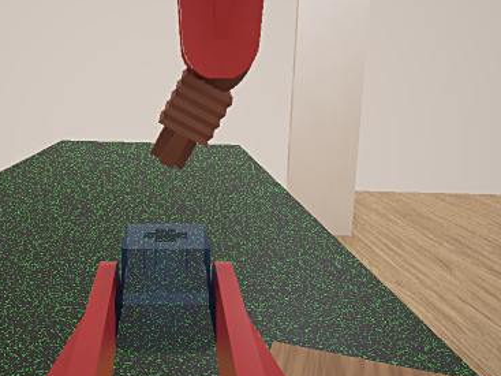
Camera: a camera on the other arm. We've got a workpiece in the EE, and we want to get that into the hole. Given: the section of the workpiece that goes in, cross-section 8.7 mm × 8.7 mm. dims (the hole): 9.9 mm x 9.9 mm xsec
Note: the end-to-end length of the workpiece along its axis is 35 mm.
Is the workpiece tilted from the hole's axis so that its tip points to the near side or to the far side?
far side
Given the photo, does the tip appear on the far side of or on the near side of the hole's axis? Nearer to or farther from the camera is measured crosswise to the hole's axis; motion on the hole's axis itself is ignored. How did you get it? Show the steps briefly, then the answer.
Tip at (166, 159), hole at (165, 235)
Gap along the axis ≈ 16.5 mm
Pushed straight in, it lands at (166, 225)
Its miss has a component of 10.2 px to the far side
Scale that way ≈ 1.2 px/mm
Offset = 10.2 / 1.2 = 8.5 mm
So: far side
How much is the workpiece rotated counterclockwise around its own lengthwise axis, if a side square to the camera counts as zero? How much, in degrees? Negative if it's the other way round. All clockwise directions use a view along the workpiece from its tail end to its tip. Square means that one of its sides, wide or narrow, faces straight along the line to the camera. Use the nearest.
7
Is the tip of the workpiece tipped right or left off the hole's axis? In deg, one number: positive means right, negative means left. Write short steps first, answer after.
Tip at (166, 159)
20 mm back along its center line: (206, 88)
If it were straight, that would be at (166, 77)
The difference has a component of 39.1 px right
At about 4.23 px/mm, that's 39.1 / 4.23 = 9.2 mm
Its tail end leans asin(9.2 / 20) = 27° that way, so its tip points left
So: -27
